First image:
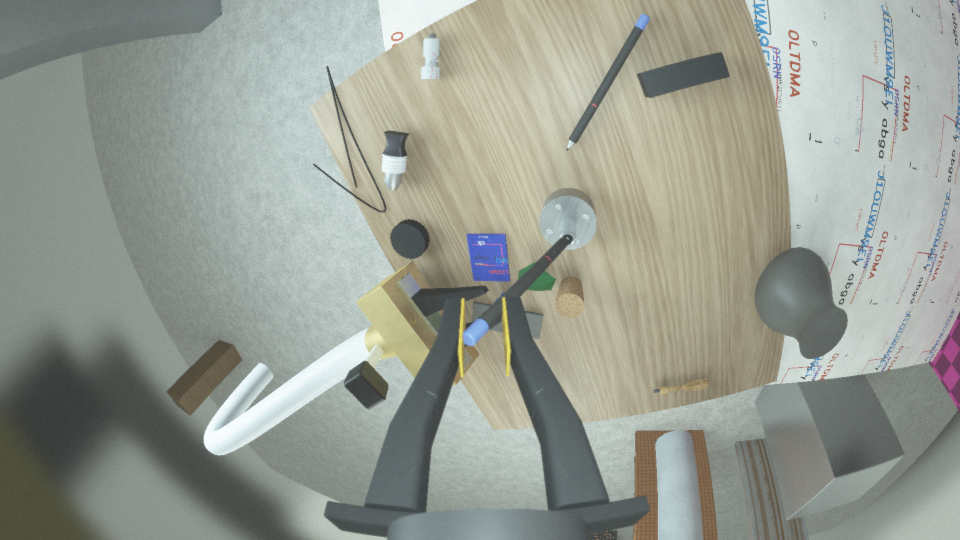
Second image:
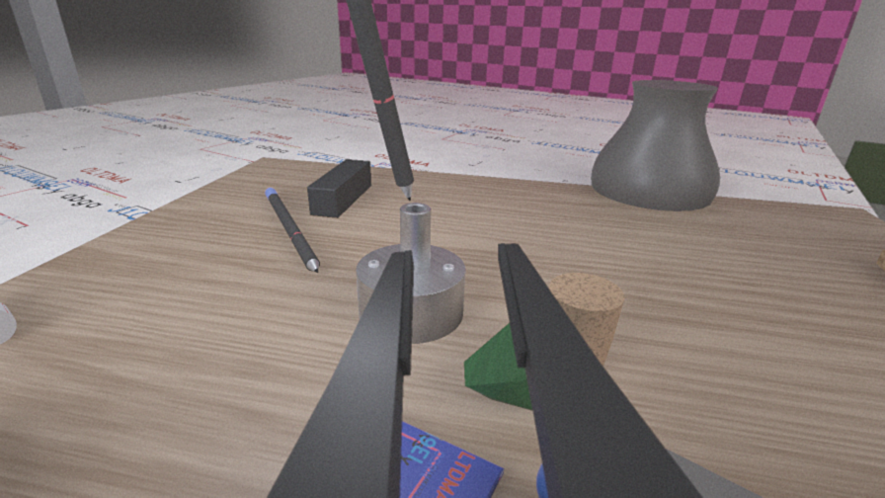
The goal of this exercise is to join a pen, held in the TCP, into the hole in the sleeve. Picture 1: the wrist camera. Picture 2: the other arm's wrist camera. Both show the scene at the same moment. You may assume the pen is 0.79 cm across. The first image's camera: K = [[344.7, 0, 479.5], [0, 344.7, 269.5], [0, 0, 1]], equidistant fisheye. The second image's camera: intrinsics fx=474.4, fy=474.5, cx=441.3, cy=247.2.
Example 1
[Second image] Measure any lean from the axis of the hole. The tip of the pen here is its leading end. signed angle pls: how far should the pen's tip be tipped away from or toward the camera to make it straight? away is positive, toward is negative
-13°
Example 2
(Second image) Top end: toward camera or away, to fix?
away
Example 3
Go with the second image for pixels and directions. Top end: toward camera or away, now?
toward
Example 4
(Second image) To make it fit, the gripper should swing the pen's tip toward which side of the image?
Left
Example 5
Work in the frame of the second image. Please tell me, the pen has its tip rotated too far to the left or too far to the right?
Too far to the right.
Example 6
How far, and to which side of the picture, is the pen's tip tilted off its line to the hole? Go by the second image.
12° to the right
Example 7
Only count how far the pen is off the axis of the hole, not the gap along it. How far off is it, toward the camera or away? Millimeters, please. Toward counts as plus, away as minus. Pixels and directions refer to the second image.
-2 mm
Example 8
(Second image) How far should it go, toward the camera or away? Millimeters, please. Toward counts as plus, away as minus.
+2 mm
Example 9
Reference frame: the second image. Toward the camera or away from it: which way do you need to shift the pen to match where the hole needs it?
Toward
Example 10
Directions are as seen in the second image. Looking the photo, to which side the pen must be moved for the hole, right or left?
Right
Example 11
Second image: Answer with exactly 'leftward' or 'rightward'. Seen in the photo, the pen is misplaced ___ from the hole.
leftward
